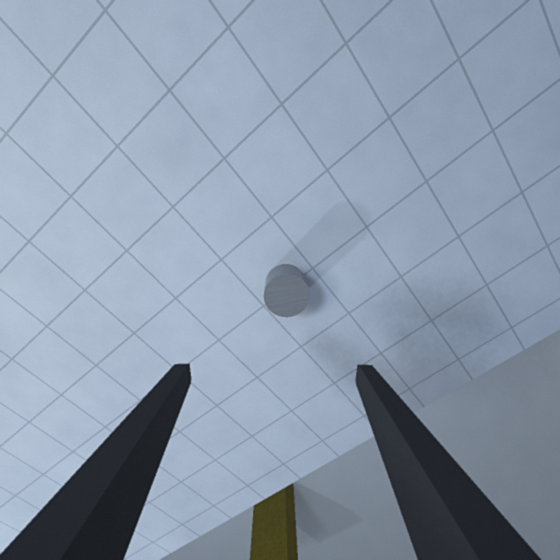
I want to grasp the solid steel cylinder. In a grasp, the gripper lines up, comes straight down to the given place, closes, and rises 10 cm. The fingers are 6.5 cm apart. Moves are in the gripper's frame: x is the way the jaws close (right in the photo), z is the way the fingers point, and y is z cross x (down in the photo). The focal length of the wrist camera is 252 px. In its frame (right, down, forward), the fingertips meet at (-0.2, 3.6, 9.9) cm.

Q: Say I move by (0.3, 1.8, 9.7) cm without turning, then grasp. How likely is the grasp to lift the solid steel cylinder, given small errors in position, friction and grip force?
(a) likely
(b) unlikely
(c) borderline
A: c

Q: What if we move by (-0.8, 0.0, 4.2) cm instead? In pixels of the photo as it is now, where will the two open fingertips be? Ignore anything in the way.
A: (200, 321) and (318, 322)
